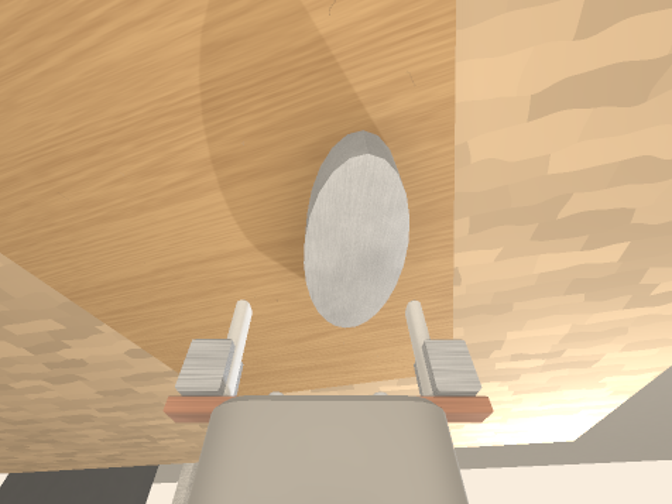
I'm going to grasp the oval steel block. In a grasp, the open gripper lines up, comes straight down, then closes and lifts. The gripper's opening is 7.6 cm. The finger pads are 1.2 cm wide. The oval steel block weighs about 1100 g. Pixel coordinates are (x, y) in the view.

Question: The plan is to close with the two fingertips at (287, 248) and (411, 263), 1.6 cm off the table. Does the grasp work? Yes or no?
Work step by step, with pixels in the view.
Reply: Way in: clear.
The fingers overlap it by 0.9 cm from their tips.
Width at the pads: 5.7 cm
Once gripped, the pads press on it head-on.
Weight: about 1100 g
Center of mass: (352, 249), 0.2 cm horizontally from the middle of where it's gripped
The pads can hold that.
Answer: Yes
